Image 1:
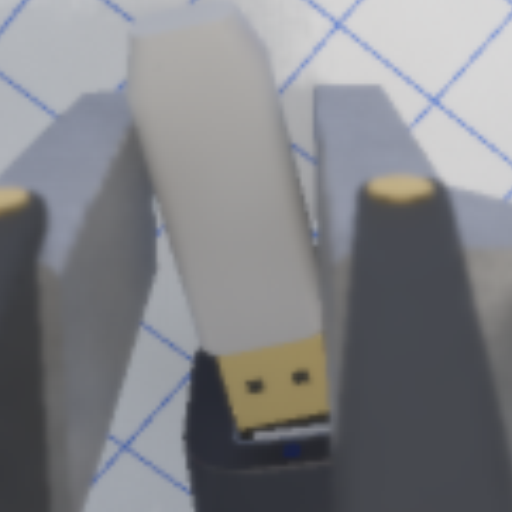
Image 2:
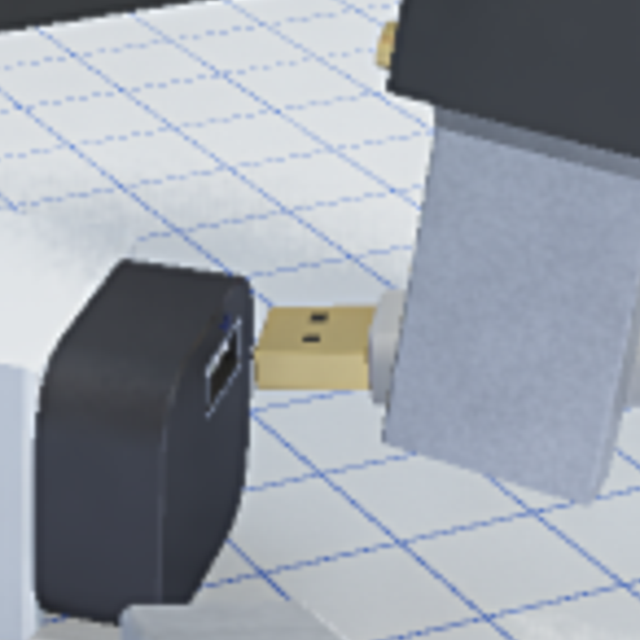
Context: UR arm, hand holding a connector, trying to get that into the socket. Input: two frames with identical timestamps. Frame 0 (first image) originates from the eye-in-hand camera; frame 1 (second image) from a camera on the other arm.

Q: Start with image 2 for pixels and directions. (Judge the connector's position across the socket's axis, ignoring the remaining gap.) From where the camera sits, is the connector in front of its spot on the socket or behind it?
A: in front

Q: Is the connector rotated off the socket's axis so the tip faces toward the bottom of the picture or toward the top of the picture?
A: Down

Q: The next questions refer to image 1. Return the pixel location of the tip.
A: [288, 407]

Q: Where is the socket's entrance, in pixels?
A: [291, 421]

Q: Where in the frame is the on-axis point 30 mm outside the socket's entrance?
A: [260, 192]

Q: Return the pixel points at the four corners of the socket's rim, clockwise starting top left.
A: [239, 413], [342, 401], [345, 429], [238, 442]

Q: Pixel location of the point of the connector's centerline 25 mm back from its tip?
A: [239, 227]

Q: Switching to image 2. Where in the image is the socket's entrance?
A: [223, 367]

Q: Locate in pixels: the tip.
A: [262, 347]

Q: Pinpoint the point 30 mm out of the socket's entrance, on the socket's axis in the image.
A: [506, 412]

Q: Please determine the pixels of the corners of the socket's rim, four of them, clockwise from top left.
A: [239, 321], [237, 365], [206, 415], [207, 370]

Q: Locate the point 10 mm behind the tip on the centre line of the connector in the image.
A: [358, 347]

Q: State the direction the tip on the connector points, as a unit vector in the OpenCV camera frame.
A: [-0.94, 0.01, 0.34]

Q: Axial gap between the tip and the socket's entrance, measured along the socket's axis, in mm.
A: 4 mm

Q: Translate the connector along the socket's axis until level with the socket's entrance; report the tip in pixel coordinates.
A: [223, 341]

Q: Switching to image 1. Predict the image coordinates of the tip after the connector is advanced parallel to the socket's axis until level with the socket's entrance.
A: [292, 438]
